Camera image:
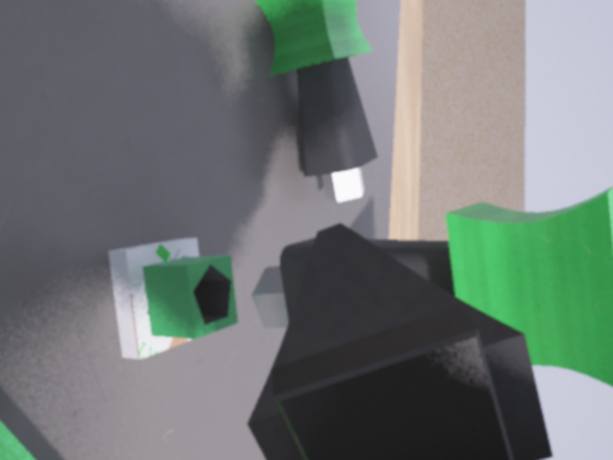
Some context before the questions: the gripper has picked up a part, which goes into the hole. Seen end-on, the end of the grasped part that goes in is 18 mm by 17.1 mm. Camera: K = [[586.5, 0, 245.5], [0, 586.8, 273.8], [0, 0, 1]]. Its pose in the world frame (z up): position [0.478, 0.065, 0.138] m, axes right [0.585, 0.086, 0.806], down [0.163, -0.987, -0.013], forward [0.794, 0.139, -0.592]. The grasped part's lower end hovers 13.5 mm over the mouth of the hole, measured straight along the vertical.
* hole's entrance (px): [213, 295]
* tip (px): [269, 298]
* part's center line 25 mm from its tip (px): [344, 294]
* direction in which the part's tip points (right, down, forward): [-0.80, 0.07, 0.60]
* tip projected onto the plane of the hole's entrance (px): [233, 297]
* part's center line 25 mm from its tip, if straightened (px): [344, 299]
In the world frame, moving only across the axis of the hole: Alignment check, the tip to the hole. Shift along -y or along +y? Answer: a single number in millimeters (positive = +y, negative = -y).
-0.6
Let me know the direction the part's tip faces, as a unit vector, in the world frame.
[0.02, -0.05, -1.00]
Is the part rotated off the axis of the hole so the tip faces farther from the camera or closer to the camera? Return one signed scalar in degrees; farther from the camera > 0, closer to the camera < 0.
1
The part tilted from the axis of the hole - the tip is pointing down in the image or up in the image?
down
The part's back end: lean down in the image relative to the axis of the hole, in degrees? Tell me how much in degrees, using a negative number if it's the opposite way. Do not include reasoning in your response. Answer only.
-3
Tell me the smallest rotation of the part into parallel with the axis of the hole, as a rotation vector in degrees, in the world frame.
[3, 1, 0]
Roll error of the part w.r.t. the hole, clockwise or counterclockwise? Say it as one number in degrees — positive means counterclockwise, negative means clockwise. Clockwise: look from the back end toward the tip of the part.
1
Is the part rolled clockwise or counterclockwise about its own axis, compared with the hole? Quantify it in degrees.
1° counterclockwise
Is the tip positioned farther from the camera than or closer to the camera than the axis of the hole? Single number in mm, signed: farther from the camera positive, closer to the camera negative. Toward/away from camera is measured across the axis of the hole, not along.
9.6
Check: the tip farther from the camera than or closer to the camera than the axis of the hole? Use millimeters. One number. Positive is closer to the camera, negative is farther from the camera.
-9.6
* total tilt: 3°
